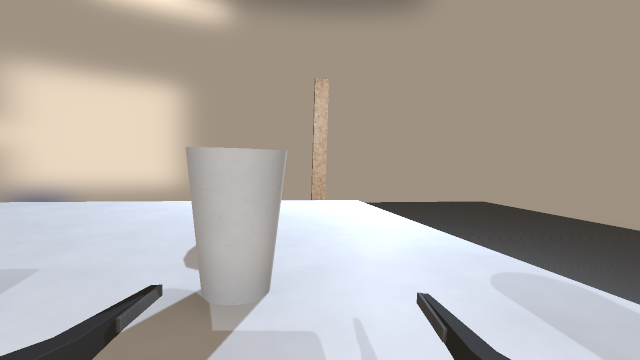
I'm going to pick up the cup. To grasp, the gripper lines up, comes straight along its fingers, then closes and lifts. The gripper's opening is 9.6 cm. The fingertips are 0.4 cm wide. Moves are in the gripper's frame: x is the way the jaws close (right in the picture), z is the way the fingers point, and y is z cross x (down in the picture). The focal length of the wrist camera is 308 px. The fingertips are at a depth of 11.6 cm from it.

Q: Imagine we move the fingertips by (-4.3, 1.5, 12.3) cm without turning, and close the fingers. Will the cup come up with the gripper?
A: Yes

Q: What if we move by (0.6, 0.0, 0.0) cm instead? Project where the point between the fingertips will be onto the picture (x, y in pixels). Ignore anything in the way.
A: (304, 293)

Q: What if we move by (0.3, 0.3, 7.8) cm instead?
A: (307, 244)
